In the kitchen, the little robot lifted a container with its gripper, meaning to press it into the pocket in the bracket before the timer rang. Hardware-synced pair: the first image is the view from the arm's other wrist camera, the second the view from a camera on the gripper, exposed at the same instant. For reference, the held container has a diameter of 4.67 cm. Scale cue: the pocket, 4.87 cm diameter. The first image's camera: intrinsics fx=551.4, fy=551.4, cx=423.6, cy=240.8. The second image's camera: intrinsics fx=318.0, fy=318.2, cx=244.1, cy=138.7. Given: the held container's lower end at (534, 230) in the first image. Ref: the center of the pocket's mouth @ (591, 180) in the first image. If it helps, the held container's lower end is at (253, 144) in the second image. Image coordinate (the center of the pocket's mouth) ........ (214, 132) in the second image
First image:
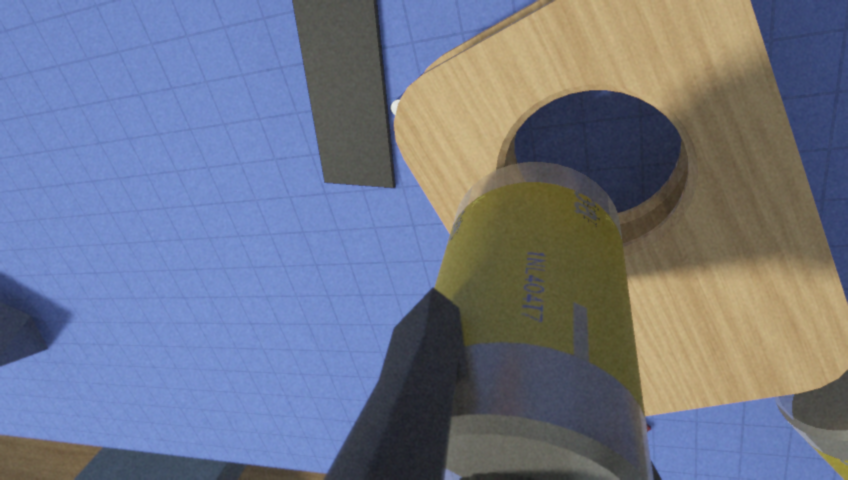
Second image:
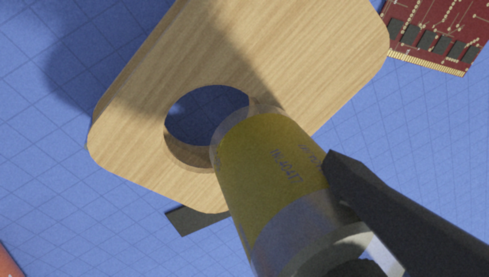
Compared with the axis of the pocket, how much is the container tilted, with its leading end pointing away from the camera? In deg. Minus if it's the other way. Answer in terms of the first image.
-3

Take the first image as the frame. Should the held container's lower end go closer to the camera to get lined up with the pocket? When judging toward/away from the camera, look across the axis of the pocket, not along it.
Yes

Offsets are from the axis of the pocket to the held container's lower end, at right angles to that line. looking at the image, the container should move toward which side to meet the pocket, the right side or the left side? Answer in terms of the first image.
the right side

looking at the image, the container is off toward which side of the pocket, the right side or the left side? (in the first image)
the left side

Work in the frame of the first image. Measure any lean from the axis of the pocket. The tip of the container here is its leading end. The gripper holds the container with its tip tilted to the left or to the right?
The tip is tilted to the left.

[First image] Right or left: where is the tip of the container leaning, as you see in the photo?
left
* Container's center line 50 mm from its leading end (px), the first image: (523, 360)
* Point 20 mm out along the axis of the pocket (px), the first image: (588, 215)
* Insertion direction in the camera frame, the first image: [0.28, -0.53, 0.80]
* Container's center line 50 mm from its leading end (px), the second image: (294, 209)
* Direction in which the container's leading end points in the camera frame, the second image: [-0.29, -0.47, 0.83]
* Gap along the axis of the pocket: 3.7 mm
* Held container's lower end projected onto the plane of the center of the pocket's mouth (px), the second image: (251, 140)
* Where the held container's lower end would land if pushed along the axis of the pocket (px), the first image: (536, 224)

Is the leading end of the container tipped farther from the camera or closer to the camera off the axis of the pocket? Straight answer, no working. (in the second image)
Farther

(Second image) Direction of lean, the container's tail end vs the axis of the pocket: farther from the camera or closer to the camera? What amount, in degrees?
Closer, 4°
